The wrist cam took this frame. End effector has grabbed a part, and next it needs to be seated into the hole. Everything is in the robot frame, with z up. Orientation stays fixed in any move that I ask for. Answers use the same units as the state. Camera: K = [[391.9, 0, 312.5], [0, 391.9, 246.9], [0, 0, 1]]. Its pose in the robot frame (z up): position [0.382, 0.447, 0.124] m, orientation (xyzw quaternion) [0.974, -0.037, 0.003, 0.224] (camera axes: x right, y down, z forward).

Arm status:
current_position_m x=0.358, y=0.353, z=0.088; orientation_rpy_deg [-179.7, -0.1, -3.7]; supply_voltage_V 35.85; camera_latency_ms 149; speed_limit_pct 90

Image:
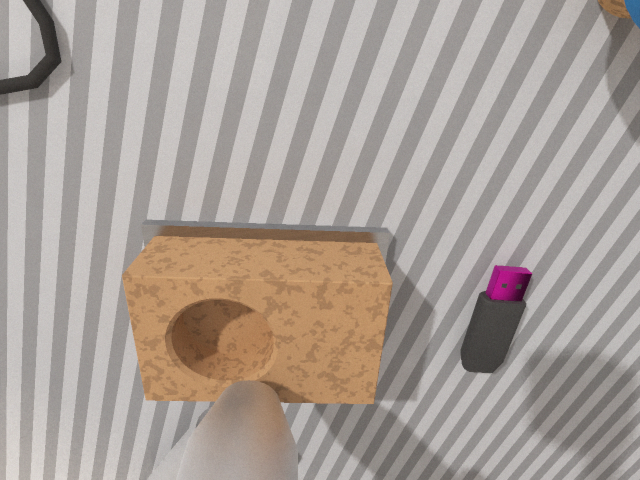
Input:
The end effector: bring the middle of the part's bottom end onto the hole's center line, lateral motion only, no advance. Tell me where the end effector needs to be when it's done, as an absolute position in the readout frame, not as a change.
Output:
x=0.352, y=0.372, z=0.088
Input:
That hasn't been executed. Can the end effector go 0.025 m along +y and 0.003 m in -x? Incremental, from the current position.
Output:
x=-0.003, y=0.025, z=0.000
